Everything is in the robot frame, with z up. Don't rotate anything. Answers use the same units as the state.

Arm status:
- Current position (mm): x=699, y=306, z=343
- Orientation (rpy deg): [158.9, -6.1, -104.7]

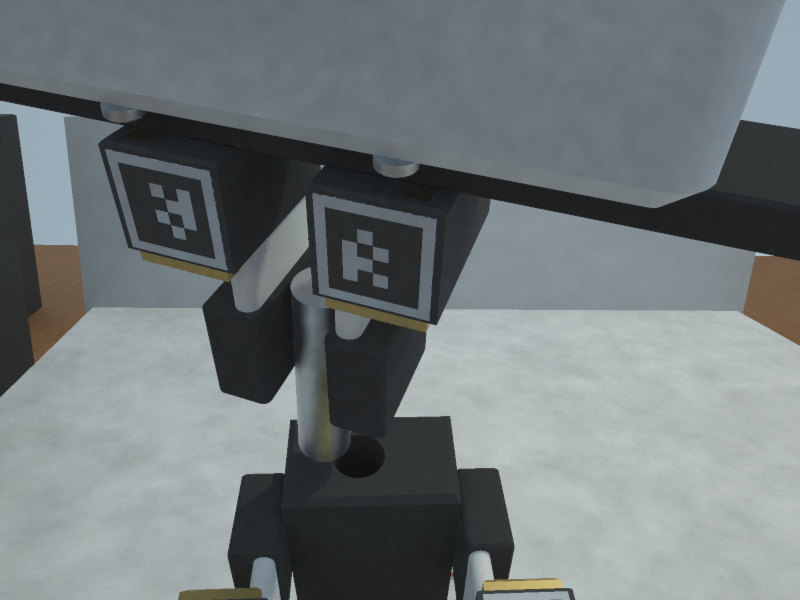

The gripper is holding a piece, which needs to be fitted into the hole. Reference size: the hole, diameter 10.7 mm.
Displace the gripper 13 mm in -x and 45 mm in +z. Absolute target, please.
x=686, y=306, z=388
